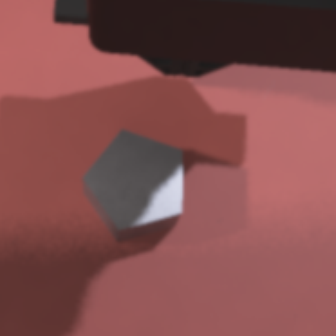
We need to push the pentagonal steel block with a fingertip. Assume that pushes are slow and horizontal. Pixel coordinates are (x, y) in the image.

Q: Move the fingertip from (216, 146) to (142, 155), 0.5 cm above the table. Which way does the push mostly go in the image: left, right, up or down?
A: left

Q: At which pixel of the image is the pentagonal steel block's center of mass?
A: (136, 187)

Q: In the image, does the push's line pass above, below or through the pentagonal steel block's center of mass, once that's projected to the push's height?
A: Above it

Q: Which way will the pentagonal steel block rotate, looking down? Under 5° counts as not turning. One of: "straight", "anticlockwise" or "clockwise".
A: anticlockwise
